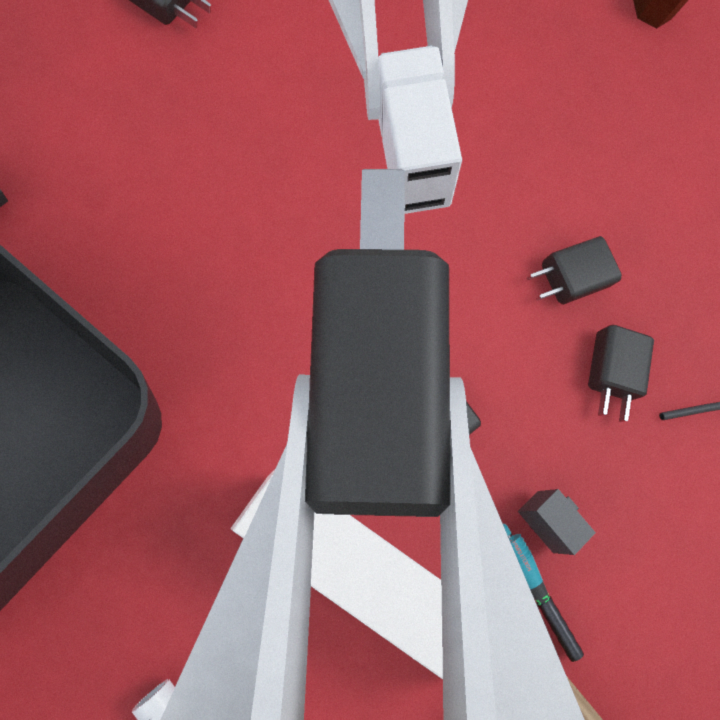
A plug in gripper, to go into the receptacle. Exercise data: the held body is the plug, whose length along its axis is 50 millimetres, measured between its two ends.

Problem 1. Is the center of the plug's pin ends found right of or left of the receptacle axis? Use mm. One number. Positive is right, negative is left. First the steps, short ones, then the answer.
Leading end at (383, 189), receptacle at (426, 190)
Gap along the axis ≈ 7.7 mm
Pushed straight in, it lands at (375, 145)
Its miss has a component of 42.6 px left
Scale that way ≈ 5.81 px/mm
Offset = 42.6 / 5.81 = 7.3 mm
Answer: -7.3

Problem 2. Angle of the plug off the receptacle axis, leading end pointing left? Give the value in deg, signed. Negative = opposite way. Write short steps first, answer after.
Leading end at (383, 189)
50 mm back along its center line: (377, 515)
If it were straight, that would be at (440, 510)
The difference has a component of 62.6 px left
At about 7.03 px/mm, that's 62.6 / 7.03 = 8.9 mm
Its back end leans asin(8.9 / 50) = 10° that way, so its leading end points right
Answer: -10

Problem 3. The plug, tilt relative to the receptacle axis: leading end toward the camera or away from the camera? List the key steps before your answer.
If it were straight, the plug would be seen about 65° from end-on
It's seen about 63° from end-on
Its back end leans 65 - 63 = 2° toward the camera, so its leading end points away from the camera
Answer: Away

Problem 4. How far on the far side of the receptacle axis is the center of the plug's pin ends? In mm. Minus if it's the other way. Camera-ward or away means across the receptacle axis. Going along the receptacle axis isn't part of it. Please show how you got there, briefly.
Leading end at (383, 189), receptacle at (426, 190)
Gap along the axis ≈ 7.7 mm
Pushed straight in, it lands at (375, 145)
Its miss has a component of 53.8 px toward the camera
Scale that way ≈ 2.67 px/mm
Offset = 53.8 / 2.67 = 20.1 mm
Answer: -20.1
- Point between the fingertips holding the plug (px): (379, 385)
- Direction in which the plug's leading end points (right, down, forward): [0.02, -0.97, 0.22]
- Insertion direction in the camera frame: [-0.16, -0.96, 0.21]
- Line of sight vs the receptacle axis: 65°
